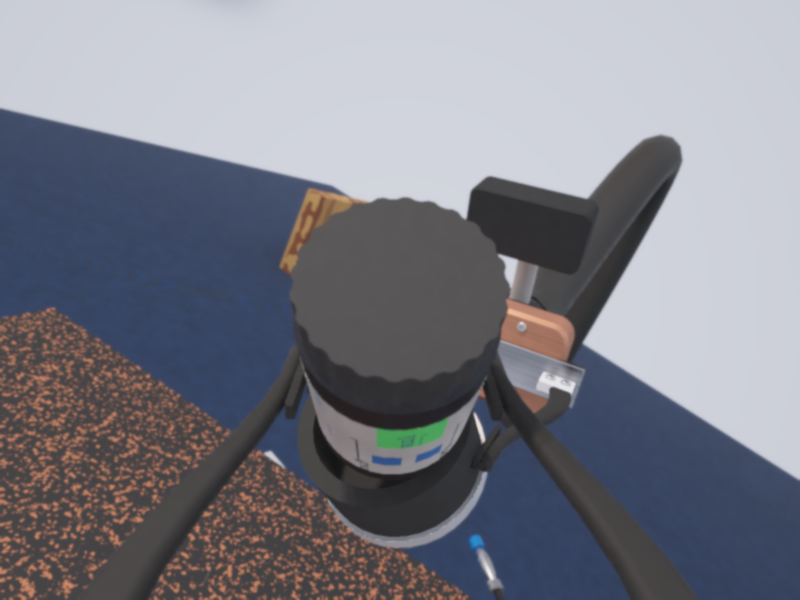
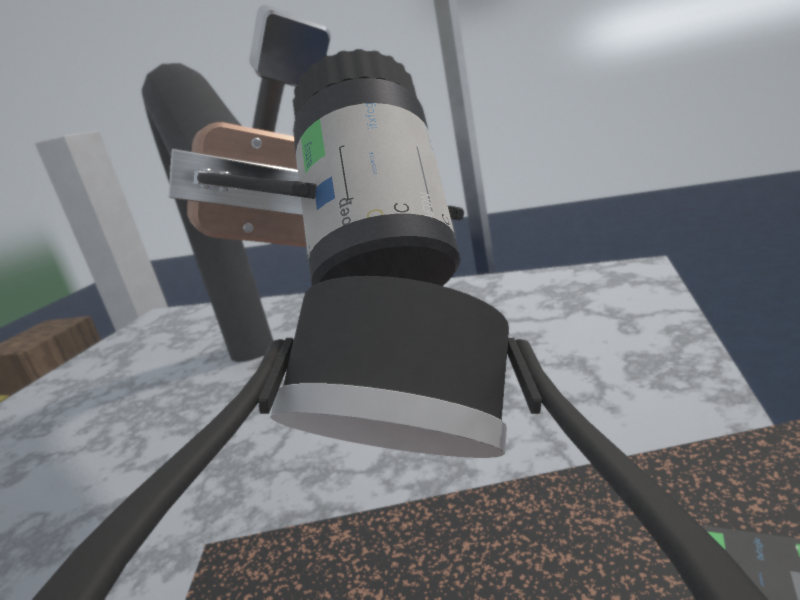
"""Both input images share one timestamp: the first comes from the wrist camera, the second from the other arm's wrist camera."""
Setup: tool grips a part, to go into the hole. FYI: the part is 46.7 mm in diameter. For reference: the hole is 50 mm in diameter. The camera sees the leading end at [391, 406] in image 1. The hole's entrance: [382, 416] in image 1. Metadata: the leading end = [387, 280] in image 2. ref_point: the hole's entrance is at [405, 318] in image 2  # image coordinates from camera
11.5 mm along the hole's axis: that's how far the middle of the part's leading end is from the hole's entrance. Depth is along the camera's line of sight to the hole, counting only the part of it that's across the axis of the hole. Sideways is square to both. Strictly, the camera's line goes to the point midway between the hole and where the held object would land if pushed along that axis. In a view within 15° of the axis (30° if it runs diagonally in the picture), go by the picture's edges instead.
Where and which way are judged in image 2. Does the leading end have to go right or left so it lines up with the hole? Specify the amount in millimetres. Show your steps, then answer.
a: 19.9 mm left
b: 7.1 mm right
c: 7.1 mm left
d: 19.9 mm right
Leading end at [387, 280], hole at [405, 318]
Gap along the axis ≈ 11.5 mm
Pushed straight in, it lands at [381, 315]
Its miss has a component of 23.5 px left
Scale that way ≈ 3.32 px/mm
Offset = 23.5 / 3.32 = 7.1 mm
So: b

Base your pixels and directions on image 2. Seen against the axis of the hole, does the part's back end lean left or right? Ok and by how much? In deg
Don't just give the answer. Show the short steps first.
Leading end at [387, 280]
50 mm back along its center line: [364, 151]
If it were straight, that would be at [410, 148]
The difference has a component of 45.7 px left
At about 2.9 px/mm, that's 45.7 / 2.9 = 15.8 mm
Its back end leans asin(15.8 / 50) = 18° that way, so its leading end points right
So: 18 deg left

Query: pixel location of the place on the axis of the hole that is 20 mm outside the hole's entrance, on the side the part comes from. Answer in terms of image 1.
[365, 386]

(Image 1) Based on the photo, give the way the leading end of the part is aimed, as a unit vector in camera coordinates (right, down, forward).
[-0.04, 0.52, 0.85]

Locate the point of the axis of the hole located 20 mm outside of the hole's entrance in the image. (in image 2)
[414, 259]

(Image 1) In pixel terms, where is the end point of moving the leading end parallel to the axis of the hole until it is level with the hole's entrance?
[399, 423]

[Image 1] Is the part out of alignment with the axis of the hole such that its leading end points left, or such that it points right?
Left
